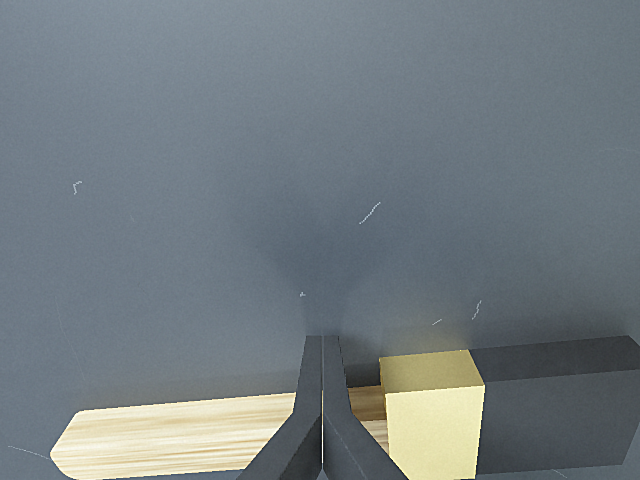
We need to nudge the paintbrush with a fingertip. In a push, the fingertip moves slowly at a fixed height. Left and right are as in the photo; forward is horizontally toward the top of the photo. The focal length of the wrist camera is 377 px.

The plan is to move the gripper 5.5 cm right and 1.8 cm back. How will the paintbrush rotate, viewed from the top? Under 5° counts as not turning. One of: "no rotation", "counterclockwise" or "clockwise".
clockwise

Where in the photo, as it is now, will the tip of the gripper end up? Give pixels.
(508, 409)

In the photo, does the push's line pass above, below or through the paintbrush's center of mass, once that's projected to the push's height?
Above it
